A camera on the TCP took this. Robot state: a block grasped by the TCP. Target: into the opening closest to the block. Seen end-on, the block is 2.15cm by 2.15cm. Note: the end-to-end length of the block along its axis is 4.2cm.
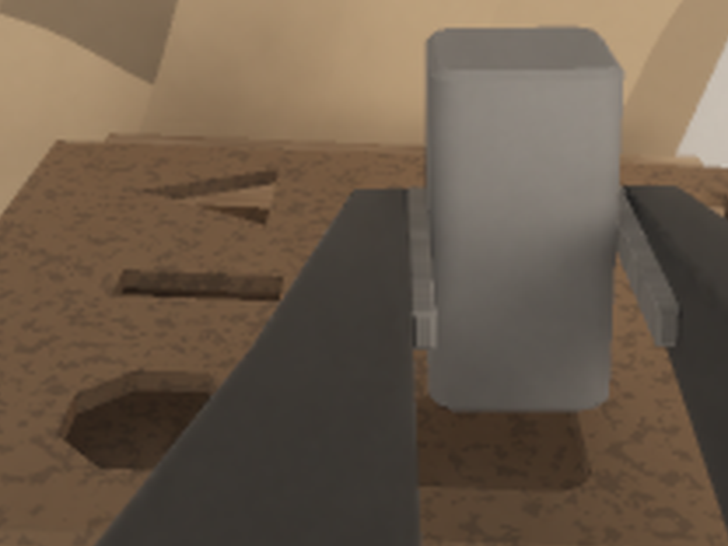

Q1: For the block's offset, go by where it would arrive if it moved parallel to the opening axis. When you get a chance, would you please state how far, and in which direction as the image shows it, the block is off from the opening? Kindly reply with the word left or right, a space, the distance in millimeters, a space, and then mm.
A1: right 3.3 mm
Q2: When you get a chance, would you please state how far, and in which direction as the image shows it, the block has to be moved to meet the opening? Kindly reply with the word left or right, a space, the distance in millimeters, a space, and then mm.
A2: left 3.3 mm
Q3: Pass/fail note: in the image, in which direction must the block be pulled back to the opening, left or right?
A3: Left
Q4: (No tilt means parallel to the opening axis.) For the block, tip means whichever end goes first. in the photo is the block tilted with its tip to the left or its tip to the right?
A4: right
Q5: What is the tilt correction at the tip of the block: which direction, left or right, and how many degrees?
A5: Left, 3.2°
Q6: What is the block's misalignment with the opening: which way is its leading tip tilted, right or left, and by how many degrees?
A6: Right, 3.2 degrees
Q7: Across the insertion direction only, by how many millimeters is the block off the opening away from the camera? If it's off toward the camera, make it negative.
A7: +4.5 mm
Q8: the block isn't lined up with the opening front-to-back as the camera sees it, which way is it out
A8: back, away from the camera
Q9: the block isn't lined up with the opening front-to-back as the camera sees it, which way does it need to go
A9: forward, toward the camera
